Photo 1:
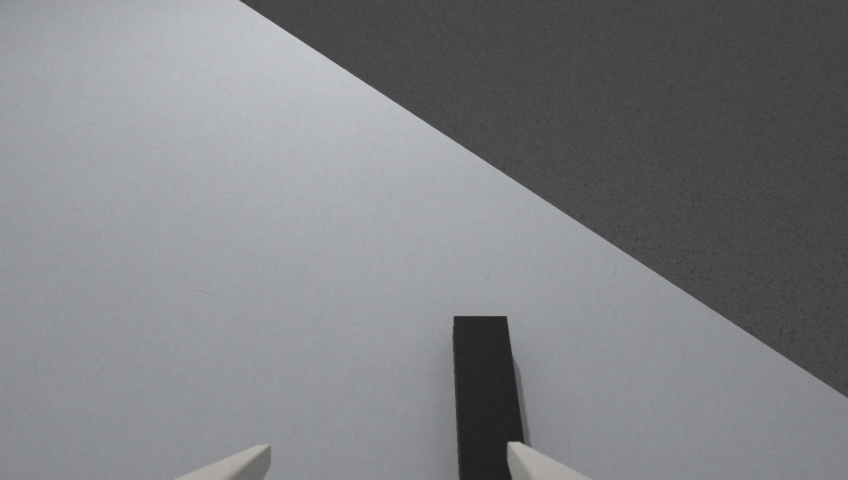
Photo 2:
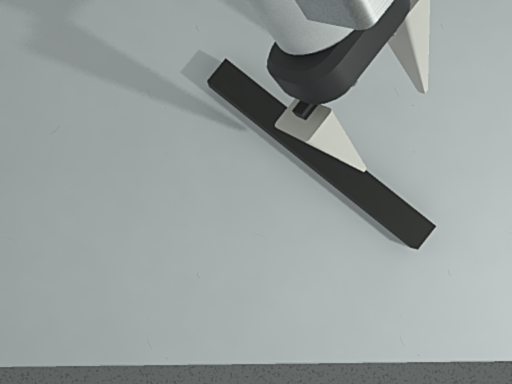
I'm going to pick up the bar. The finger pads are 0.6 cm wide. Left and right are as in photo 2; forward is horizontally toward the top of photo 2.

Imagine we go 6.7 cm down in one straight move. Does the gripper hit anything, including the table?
Yes
